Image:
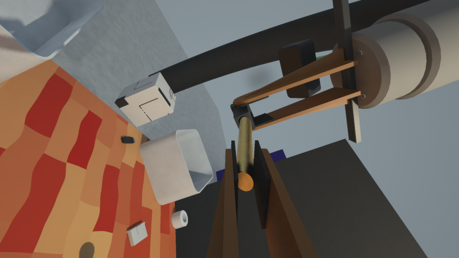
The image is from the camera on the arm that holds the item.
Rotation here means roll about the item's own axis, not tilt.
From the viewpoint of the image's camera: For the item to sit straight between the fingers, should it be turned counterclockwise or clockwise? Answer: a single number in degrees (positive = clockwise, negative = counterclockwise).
21

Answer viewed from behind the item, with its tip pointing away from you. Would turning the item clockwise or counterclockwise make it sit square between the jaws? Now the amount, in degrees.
21 degrees clockwise

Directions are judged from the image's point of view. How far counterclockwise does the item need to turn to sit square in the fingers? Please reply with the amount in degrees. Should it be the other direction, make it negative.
-21
